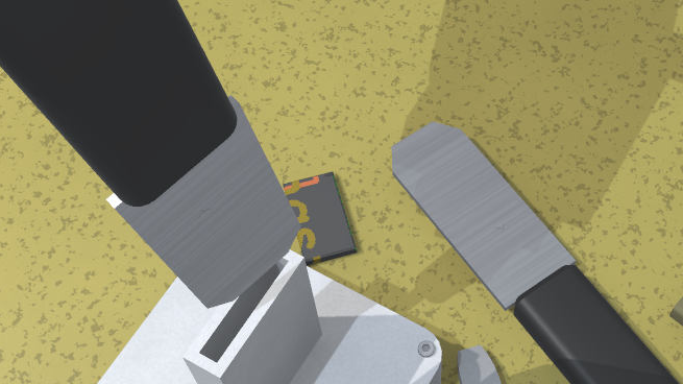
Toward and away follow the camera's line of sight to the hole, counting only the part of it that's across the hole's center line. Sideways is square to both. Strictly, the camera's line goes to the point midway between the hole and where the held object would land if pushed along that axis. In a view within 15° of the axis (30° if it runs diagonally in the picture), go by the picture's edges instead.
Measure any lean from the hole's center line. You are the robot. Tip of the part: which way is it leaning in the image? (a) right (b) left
a

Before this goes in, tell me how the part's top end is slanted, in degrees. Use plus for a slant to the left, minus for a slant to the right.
+6°

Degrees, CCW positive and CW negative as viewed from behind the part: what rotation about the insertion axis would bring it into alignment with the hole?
17°

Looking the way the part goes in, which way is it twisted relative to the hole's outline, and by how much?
Clockwise, 17°

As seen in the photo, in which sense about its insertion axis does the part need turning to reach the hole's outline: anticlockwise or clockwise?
anticlockwise

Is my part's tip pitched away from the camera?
Yes.

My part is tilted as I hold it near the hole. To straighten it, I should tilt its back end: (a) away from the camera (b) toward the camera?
a

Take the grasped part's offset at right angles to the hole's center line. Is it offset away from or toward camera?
Away

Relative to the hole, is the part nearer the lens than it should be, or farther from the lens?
Farther

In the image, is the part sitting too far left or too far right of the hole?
Right
